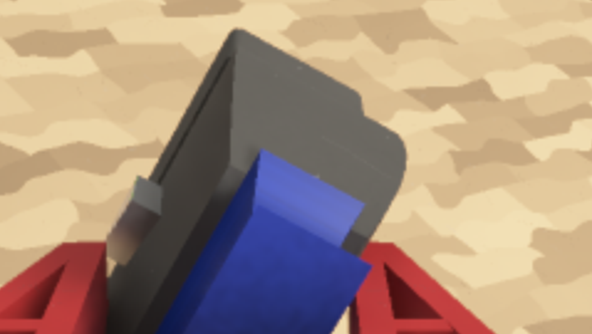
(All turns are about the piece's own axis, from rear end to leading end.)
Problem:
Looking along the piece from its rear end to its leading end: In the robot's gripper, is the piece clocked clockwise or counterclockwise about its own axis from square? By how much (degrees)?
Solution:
Clockwise, 29°
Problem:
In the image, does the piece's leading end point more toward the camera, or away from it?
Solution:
Away
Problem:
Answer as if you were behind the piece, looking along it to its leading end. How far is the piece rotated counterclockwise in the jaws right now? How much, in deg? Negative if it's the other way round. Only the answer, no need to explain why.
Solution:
-29
